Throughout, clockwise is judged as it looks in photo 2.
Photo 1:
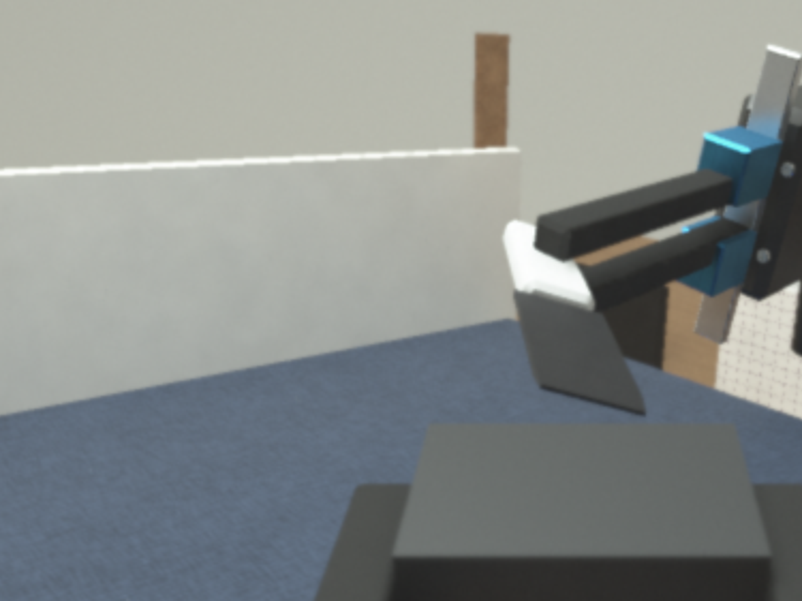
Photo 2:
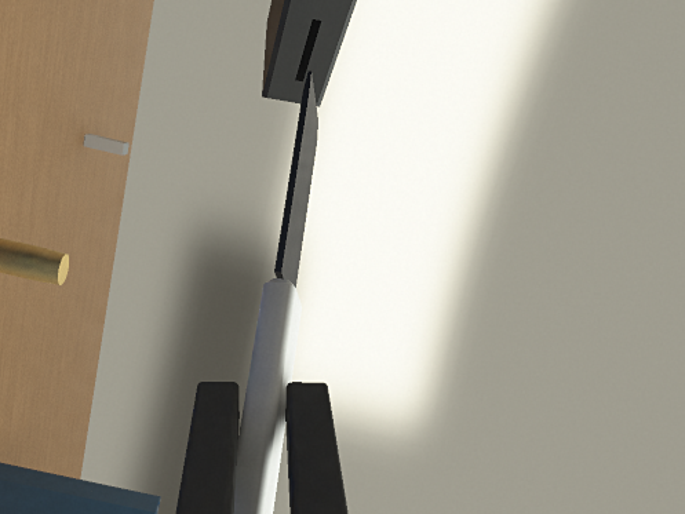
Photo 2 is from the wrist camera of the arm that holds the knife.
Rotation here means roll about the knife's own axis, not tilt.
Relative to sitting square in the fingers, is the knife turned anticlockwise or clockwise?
Anticlockwise
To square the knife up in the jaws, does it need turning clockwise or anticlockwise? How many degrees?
10° clockwise
